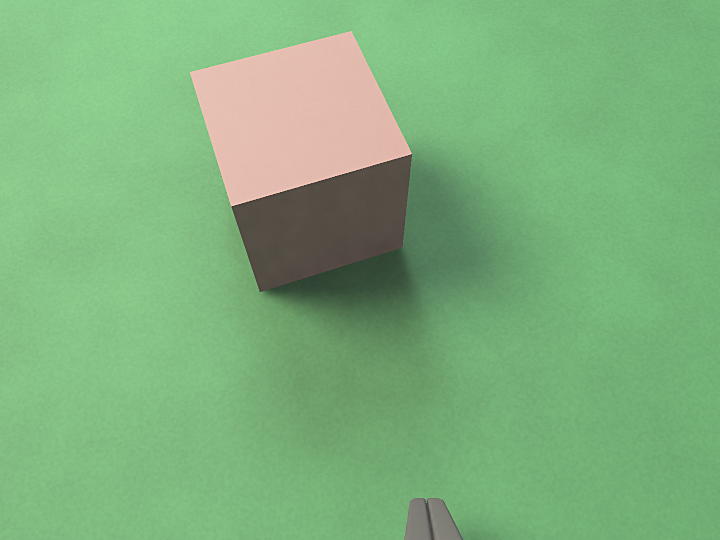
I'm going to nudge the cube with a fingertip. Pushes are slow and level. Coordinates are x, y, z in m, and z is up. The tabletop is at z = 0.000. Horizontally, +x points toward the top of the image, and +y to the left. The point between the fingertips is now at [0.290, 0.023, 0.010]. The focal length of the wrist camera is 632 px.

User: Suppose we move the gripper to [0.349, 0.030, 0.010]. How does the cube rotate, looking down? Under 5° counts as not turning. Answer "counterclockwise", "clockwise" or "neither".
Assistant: counterclockwise

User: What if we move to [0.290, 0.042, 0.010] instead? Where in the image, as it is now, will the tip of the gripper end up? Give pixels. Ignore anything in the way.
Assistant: [303, 509]
